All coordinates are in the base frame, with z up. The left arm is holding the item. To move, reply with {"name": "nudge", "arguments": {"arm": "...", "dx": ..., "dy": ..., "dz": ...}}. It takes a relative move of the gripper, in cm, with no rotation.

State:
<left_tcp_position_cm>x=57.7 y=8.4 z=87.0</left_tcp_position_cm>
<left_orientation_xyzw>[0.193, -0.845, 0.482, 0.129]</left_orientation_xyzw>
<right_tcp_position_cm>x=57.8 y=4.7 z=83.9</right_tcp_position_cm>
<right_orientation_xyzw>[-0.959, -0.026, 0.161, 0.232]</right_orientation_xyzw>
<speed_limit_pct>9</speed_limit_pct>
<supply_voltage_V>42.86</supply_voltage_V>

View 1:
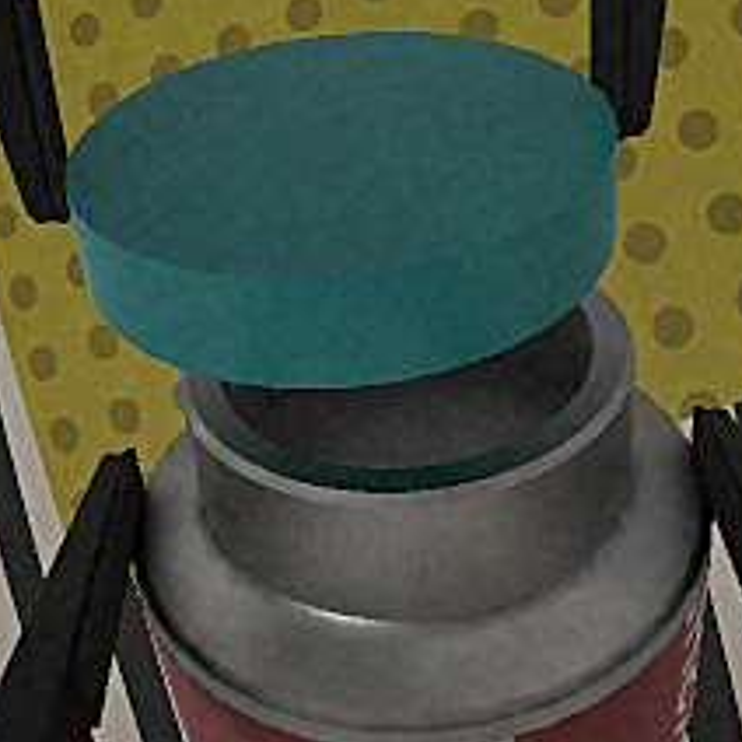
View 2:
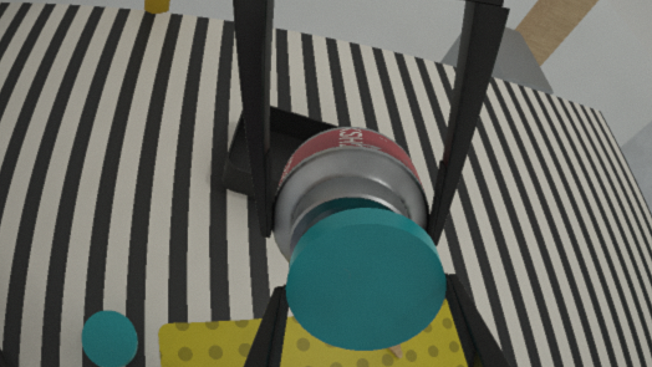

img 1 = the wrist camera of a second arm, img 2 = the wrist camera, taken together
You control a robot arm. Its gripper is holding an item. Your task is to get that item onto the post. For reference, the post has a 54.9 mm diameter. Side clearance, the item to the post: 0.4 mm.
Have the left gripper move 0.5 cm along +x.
{"name": "nudge", "arguments": {"arm": "left", "dx": 0.5, "dy": 0.0, "dz": 0.0}}
